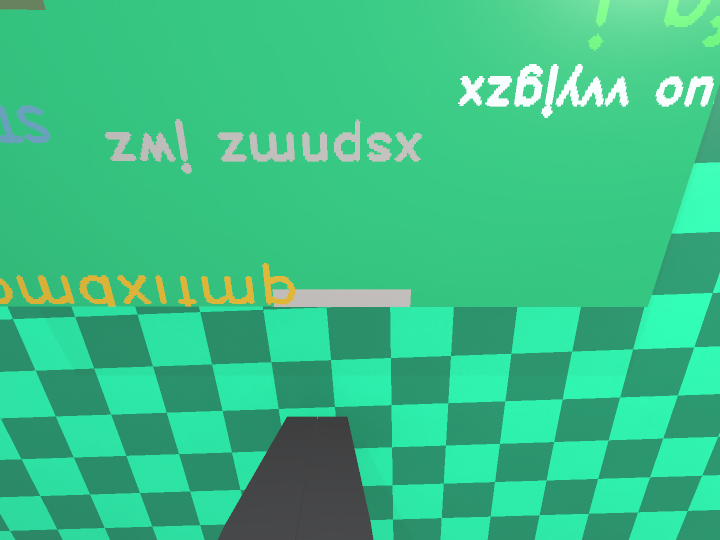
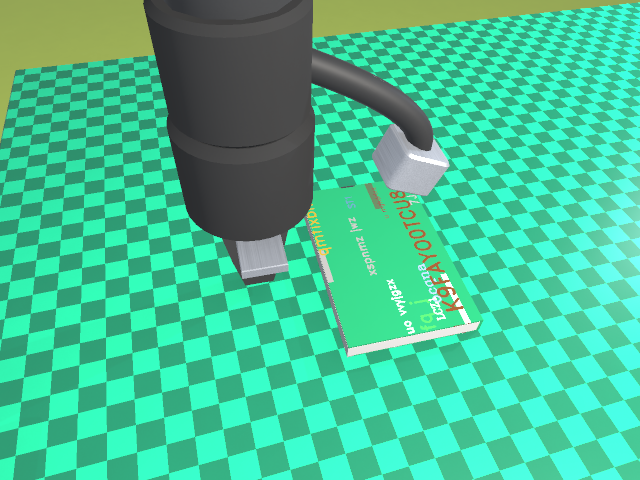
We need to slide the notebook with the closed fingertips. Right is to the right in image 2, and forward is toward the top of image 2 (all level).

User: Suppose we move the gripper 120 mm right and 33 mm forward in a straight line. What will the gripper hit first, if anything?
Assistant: The notebook
